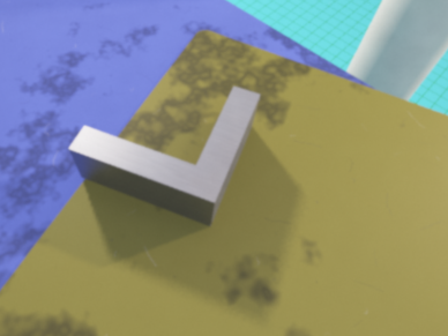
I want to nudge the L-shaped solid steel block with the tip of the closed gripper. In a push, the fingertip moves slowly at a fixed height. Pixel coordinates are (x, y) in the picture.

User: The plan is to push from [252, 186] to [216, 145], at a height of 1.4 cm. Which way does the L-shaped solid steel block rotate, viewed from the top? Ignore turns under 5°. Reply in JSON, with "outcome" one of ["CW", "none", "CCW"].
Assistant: {"outcome": "CCW"}
